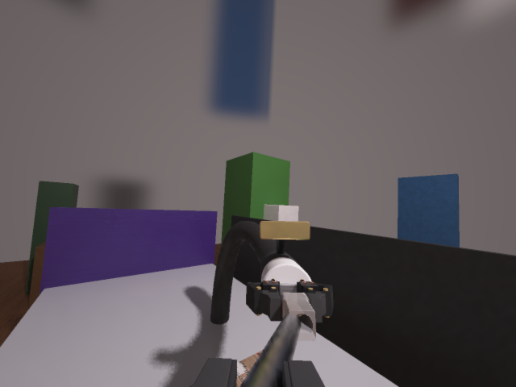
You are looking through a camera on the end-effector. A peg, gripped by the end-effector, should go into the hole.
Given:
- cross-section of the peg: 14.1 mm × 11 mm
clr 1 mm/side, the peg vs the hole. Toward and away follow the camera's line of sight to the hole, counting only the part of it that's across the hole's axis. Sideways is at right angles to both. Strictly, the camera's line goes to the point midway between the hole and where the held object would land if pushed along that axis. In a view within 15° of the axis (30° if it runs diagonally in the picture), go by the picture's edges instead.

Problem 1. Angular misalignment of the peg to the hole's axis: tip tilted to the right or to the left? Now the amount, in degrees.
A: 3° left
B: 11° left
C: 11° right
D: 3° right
C
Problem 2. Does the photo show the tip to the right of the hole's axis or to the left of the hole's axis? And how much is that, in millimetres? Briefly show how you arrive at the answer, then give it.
Tip at [291, 324], hole at [302, 325]
Gap along the axis ≈ 2.1 mm
Pushed straight in, it lands at [291, 322]
Its miss has a component of 9.4 px to the left
Scale that way ≈ 1.33 px/mm
Offset = 9.4 / 1.33 = 7.1 mm
Answer: Left, 7.1 mm
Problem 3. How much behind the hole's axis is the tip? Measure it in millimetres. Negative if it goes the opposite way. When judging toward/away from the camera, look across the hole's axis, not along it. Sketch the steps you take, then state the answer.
Tip at [291, 324], hole at [302, 325]
Gap along the axis ≈ 2.1 mm
Pushed straight in, it lands at [291, 322]
Its miss has a component of 6.7 px toward the viewer
Scale that way ≈ 1.48 px/mm
Offset = 6.7 / 1.48 = 4.5 mm
Answer: -4.5
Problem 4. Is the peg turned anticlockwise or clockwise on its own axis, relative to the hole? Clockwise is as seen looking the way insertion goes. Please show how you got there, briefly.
Across its tip, its midline runs from [283, 321] to [300, 327]
Matched to the hole, that would run from [283, 323] to [300, 325]
So it's rolled about 12° clockwise
Answer: Clockwise
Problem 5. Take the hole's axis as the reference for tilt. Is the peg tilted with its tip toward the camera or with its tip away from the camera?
It's tilted 14° with its tip away from the camera.
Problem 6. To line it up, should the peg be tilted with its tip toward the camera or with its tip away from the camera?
Tilt it 14° with its tip toward the camera.
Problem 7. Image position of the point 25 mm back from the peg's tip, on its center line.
[286, 335]
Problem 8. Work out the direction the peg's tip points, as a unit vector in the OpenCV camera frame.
[0.28, 0.33, 0.90]
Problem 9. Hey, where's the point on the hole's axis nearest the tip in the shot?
[302, 326]
